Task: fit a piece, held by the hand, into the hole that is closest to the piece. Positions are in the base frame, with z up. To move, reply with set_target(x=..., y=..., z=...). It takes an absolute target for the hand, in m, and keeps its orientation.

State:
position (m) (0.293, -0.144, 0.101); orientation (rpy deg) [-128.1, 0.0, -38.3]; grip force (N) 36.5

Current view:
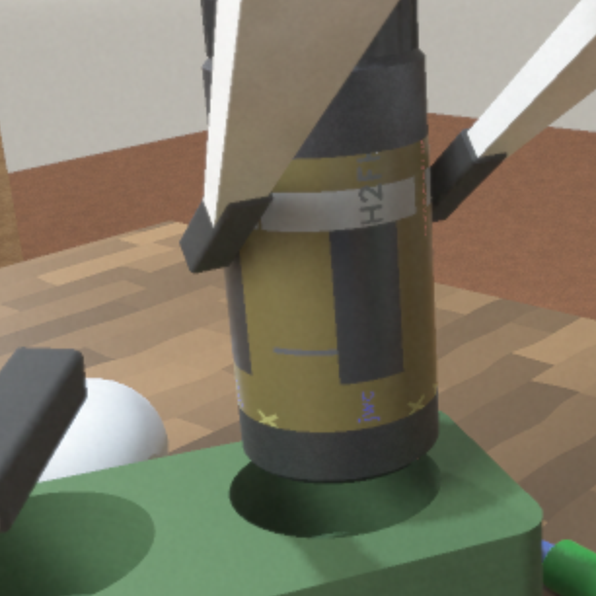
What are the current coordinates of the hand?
(0.293, -0.144, 0.101)
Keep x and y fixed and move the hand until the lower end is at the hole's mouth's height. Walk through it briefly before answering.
Now at (0.293, -0.144, 0.101)
Move by (0.000, 0.000, -0.010)
x: 0.293 + 0.000 = 0.293
y: -0.144 + 0.000 = -0.144
z: 0.101 - 0.010 = 0.091
Answer: set_target(x=0.293, y=-0.144, z=0.091)
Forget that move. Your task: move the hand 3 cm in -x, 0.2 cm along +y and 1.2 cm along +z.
set_target(x=0.263, y=-0.142, z=0.113)
